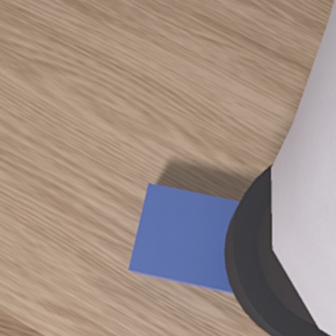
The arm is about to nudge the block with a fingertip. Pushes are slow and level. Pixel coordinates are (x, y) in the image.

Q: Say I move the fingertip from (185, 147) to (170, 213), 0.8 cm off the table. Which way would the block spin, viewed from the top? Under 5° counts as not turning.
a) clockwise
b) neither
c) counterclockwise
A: c
